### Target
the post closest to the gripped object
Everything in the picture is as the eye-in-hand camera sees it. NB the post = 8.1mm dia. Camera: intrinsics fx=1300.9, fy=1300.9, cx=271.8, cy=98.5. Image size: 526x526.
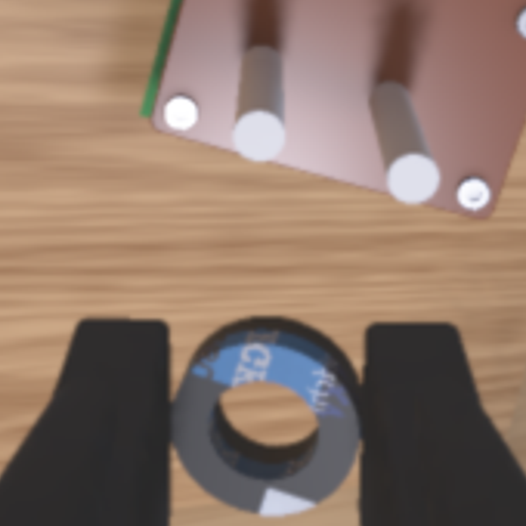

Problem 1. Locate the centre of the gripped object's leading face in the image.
(272,397)

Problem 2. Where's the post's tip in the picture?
(259,136)

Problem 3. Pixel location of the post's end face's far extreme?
(258,160)

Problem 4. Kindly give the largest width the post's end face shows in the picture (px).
51 px

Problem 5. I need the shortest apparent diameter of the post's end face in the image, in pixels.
49 px

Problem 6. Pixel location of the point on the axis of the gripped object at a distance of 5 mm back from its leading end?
(265,424)

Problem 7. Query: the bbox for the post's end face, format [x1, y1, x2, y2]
[233, 111, 284, 160]

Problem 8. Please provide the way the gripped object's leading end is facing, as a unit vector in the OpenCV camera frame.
[0.14, -0.28, 0.95]

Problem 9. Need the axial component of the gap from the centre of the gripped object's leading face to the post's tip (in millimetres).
83.5 mm

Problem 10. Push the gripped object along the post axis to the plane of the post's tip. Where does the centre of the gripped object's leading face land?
(273,136)

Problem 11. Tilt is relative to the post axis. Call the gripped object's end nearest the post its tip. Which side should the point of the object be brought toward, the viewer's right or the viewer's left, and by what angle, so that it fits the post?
The viewer's left, 8°

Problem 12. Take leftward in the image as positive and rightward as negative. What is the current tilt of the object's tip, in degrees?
-8°

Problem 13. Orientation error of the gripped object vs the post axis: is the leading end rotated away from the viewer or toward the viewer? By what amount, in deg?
Toward, 1 deg
